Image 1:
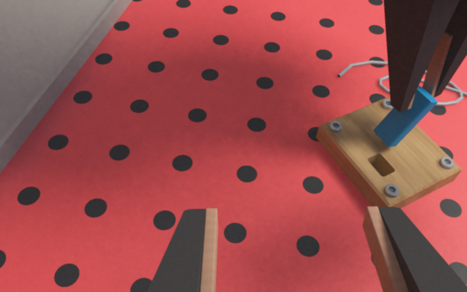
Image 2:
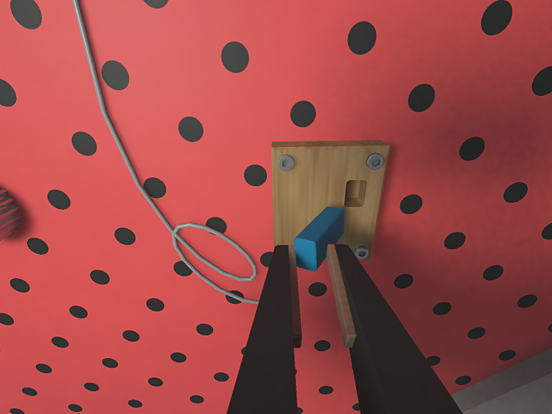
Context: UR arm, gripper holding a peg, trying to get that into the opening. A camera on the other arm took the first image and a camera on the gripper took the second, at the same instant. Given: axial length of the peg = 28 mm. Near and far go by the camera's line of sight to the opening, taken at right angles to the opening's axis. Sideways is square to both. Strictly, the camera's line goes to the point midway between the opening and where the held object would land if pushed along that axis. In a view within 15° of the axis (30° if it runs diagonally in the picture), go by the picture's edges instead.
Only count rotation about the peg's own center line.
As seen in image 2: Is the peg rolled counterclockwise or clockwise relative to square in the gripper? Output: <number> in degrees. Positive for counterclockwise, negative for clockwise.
4
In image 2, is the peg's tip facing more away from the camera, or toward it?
away
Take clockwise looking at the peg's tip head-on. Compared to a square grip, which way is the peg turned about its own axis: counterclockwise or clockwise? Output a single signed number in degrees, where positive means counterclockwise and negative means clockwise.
-4
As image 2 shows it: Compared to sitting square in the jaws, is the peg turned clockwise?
no
